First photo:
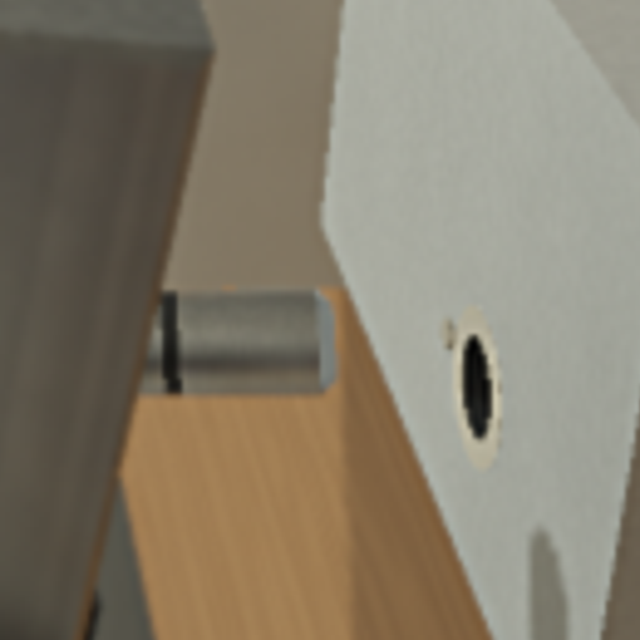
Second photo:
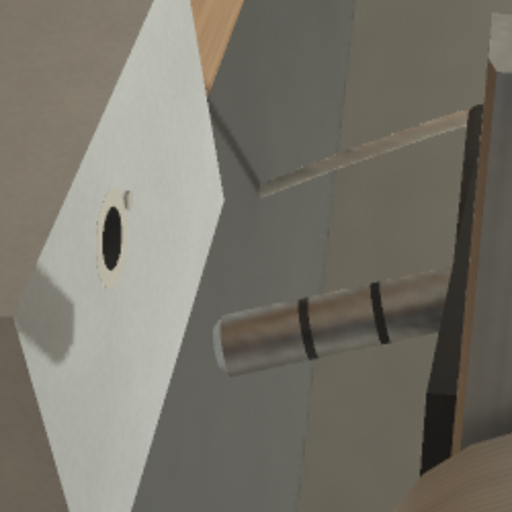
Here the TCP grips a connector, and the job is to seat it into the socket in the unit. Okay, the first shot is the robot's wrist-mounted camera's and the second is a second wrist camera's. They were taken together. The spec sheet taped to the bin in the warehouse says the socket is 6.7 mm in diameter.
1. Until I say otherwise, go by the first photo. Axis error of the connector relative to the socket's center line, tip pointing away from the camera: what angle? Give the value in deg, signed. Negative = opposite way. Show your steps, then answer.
If it were straight, the connector would be seen about 77° from end-on
It's seen about 89° from end-on
Its back end leans 89 - 77 = 12° farther from the camera, so its tip points closer to the camera
Answer: -12
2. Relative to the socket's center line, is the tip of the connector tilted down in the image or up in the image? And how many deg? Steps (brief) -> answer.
Tip at (334, 342)
10 mm back along its center line: (164, 343)
If it were straight, that would be at (166, 342)
The difference has a component of 0.1 px down in the image
At about 17.0 px/mm, that's 0.1 / 17.0 = 0.0 mm
Its back end leans asin(0.0 / 10) = 0° that way
Answer: 0°
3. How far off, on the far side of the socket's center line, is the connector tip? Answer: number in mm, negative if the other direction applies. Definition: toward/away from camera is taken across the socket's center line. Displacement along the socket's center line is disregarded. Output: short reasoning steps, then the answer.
The first photo: tip at (334, 342), socket at (477, 387)
The second photo: tip at (218, 348), socket at (111, 238)
Let g be the gap along the axis, d the offset away from the first photo's camera, and s the offset downward in the first photo
s ≈ -2.8 mm
In the first photo it looks 7.9 mm out along the axis: 0.96 g + 0.28 d = 7.9
In the second photo it looks 11.3 mm across the axis (down is positive): -0.97 d - 0.24 s = 11.3
Solving: g = 11.4 mm, d = -11.0 mm
Answer: -11.0
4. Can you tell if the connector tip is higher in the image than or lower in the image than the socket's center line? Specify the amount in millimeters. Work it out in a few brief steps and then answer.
Tip at (334, 342), socket at (477, 387)
Gap along the axis ≈ 11.5 mm
Pushed straight in, it lands at (527, 340)
Its miss has a component of 46.5 px up in the image
Scale that way ≈ 16.59 px/mm
Offset = 46.5 / 16.59 = 2.8 mm
Answer: 2.8 mm higher
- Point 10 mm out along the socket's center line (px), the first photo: (319, 388)
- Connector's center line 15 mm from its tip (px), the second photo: (362, 317)
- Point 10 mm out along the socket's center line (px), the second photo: (207, 237)
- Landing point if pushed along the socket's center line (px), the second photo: (107, 349)
